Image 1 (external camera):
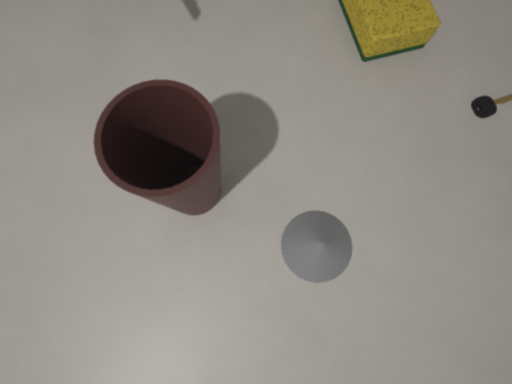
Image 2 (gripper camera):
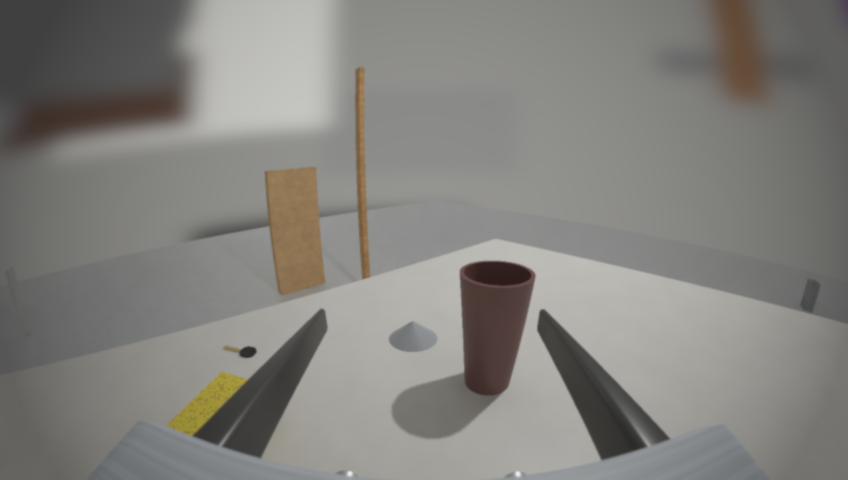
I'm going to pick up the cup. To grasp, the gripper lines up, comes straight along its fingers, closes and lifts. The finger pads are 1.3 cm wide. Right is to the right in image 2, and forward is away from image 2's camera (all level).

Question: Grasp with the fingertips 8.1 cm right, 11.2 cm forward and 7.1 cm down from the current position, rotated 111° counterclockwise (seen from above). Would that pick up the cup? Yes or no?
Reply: No
